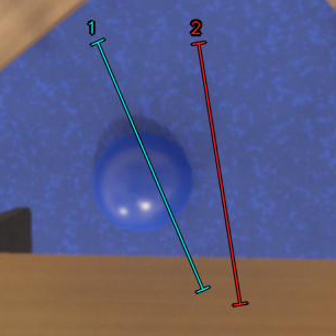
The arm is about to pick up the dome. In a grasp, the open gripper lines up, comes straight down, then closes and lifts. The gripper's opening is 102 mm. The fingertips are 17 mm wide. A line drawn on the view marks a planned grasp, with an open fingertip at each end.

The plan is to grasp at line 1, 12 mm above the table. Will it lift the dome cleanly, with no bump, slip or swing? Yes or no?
No
